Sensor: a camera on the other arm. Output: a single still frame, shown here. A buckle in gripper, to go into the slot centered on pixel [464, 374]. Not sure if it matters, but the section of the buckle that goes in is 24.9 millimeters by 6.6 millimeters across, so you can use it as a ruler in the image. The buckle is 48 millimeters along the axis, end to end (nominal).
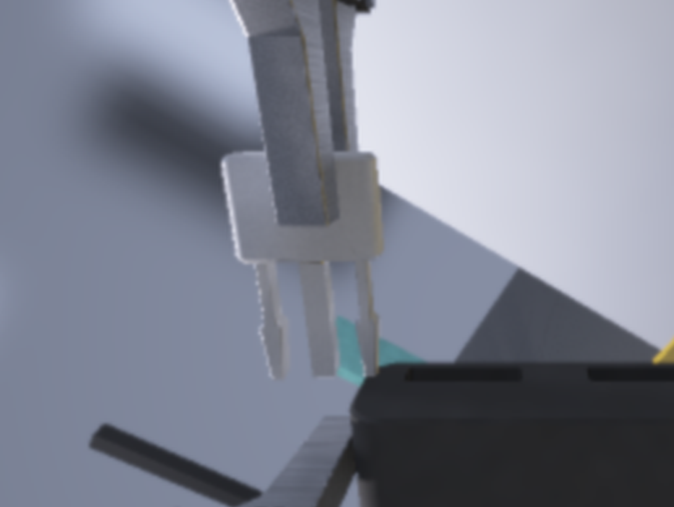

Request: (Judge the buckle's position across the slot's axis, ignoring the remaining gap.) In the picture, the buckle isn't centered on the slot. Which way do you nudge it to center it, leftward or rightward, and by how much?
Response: Rightward, 30 mm

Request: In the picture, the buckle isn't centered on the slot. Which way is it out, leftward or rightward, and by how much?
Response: Leftward, 30 mm

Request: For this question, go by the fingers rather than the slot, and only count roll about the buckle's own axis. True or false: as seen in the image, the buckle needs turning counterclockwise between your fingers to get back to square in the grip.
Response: False

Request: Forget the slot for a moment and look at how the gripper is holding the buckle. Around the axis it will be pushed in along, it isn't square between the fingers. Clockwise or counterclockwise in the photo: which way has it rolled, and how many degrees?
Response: counterclockwise, 6.4 degrees

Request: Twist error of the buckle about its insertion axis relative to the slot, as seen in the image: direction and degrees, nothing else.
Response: counterclockwise 6.4°

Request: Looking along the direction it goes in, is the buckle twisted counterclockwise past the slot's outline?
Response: Yes.

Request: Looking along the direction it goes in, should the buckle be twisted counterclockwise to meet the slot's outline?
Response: No.

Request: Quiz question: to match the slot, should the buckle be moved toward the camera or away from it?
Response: Toward it

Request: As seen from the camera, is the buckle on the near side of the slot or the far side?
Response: far

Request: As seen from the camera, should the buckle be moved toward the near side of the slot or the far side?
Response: near
